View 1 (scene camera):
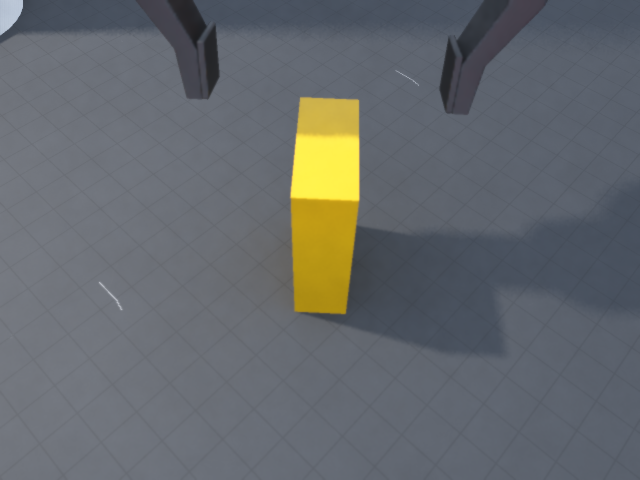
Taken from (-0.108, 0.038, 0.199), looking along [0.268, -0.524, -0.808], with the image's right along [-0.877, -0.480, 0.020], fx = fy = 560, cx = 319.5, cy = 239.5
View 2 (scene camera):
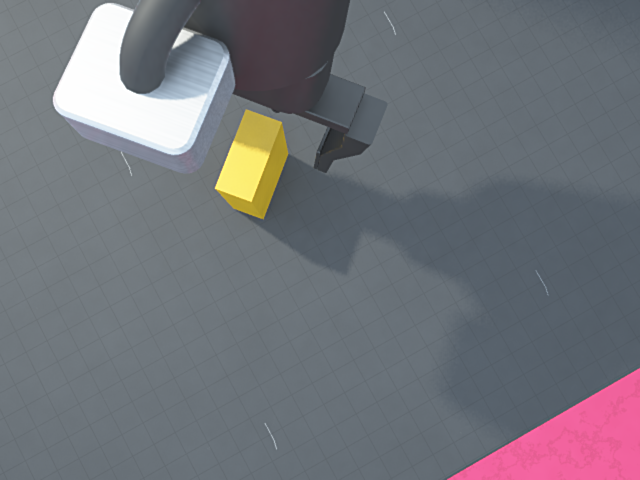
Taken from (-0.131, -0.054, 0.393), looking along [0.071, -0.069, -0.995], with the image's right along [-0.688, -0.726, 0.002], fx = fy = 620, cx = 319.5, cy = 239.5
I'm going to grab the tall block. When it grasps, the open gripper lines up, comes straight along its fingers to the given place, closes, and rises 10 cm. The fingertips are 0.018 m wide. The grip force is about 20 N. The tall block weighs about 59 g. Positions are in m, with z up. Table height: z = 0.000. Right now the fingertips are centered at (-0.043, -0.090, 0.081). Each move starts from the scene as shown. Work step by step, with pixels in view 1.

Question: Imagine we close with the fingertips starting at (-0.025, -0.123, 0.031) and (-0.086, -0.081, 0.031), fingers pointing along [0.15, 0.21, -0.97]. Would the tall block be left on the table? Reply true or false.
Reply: Open fingertips: (323, 130) and (415, 255)
Their height above the table: 0.031 m
Way in: clear.
The fingers overlap it by 0.024 m from their tips.
They meet a corner or a slope.
That's too steep for friction to hold.
Answer: true

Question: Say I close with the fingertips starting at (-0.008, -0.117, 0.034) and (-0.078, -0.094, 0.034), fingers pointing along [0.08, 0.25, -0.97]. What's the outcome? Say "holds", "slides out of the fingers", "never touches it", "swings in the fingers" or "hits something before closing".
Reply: Open fingertips: (283, 118) and (410, 217)
Their height above the table: 0.034 m
Way in: clear.
The fingers overlap it by 0.033 m from their tips.
They meet a corner or a slope.
That's too steep for friction to hold.
Answer: slides out of the fingers

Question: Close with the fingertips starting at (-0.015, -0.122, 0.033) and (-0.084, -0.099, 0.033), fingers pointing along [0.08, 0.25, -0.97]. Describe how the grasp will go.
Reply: Open fingertips: (301, 120) and (429, 218)
Their height above the table: 0.033 m
Way in: clear.
The fingers overlap it by 0.010 m from their tips.
They meet a corner or a slope.
That's too steep for friction to hold.
Answer: It slips out as the fingers close.

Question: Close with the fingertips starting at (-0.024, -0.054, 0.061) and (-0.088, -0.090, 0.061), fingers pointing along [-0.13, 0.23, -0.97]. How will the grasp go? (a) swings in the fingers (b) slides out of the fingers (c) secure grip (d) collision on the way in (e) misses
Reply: Open fingertips: (223, 187) and (447, 188)
Their height above the table: 0.061 m
Way in: clear.
The fingers overlap it by 0.012 m from their tips.
Width at the pads: 0.020 m
Once gripped, the pads press on it head-on.
Weight: about 59 g
Center of mass: (324, 213)
The pads can hold that.
Answer: c

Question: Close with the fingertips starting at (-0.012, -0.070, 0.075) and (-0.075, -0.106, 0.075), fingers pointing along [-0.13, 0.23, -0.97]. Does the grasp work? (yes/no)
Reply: Open fingertips: (213, 112) and (436, 114)
Their height above the table: 0.075 m
Way in: clear.
Between the pads: nothing. They close 0.002 m short of it.
Answer: no
